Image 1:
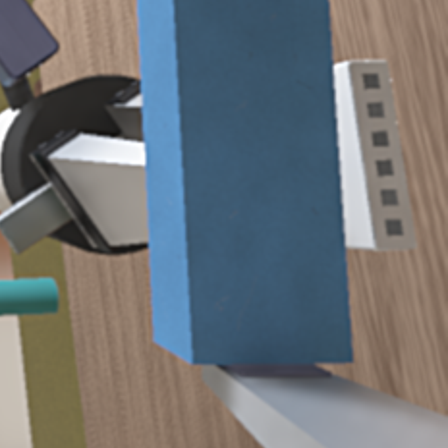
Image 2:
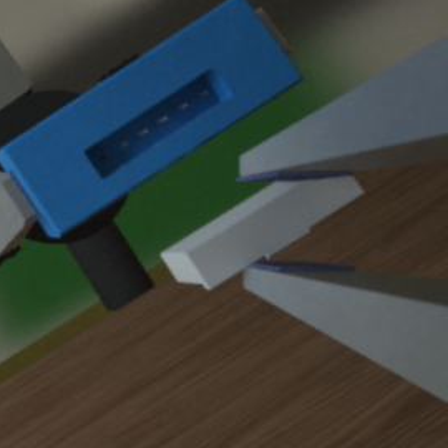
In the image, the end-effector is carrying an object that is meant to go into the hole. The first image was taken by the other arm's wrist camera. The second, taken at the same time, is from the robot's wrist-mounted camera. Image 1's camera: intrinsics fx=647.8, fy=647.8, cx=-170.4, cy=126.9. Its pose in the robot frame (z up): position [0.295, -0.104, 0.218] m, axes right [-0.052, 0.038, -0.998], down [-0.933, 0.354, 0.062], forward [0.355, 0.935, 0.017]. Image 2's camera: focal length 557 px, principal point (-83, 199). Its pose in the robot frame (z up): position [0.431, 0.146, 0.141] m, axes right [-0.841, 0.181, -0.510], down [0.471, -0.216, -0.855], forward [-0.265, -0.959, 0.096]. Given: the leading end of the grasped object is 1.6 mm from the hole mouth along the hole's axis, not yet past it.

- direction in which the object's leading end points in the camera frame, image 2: [0.03, 0.11, 0.99]
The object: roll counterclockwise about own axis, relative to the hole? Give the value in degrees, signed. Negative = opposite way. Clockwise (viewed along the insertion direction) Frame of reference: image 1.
-2
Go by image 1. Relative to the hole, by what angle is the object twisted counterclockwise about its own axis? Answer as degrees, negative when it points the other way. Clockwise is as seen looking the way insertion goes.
-2
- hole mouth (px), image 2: (158, 123)
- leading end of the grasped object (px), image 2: (234, 227)
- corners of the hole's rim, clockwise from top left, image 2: (82, 151), (213, 66), (234, 95), (102, 180)
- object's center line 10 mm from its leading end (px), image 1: (344, 157)
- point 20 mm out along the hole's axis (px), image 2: (191, 107)
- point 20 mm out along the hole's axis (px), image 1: (178, 156)
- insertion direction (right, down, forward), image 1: [-0.05, -0.06, -1.00]
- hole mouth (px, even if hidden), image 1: (226, 155)
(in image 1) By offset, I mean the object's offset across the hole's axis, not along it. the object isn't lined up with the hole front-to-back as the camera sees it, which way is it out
back, away from the camera
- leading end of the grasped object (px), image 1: (382, 153)
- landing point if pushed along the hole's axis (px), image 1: (388, 153)
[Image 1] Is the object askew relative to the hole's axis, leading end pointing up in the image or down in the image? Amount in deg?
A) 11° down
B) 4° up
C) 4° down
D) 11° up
B
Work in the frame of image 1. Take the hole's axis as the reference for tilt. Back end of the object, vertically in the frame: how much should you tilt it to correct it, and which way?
4°, up
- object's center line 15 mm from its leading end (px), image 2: (271, 223)
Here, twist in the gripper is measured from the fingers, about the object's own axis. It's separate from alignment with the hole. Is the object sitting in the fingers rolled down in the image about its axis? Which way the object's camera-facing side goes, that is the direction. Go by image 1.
no
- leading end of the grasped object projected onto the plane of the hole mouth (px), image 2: (231, 227)
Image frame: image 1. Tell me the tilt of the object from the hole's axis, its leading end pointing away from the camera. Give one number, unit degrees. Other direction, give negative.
2
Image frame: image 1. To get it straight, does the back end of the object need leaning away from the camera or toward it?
Away from the camera
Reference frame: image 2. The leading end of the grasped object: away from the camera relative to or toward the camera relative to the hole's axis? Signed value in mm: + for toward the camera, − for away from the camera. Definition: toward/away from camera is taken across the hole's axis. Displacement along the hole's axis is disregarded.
-12.0
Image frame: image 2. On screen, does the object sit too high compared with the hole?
No
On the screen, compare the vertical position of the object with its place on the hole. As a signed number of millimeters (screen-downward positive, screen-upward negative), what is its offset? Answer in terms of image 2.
+29.5 mm
